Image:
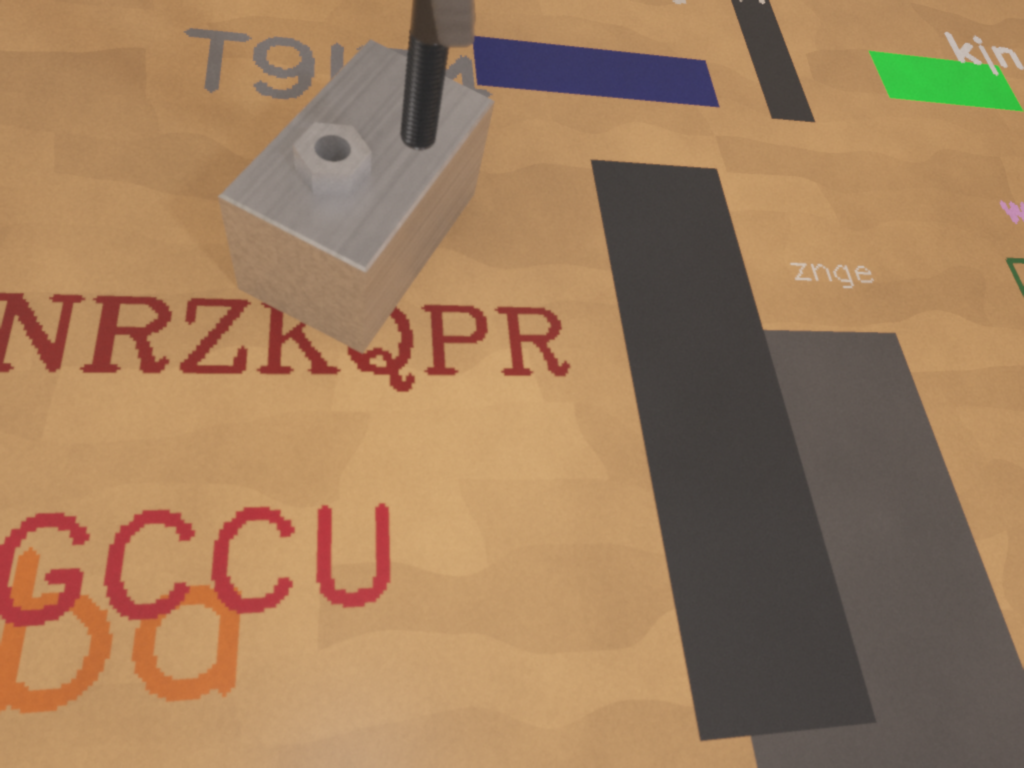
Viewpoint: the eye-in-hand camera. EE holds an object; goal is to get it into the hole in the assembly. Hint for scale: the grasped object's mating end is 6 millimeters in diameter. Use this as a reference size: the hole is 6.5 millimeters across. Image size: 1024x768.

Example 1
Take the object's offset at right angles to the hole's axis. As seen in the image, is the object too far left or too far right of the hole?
Too far right

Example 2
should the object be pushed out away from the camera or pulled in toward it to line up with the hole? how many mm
pushed out away from the camera, 6.7 mm

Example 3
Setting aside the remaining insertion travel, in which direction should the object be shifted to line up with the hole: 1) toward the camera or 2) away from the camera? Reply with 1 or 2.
2

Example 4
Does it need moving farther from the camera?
Yes.
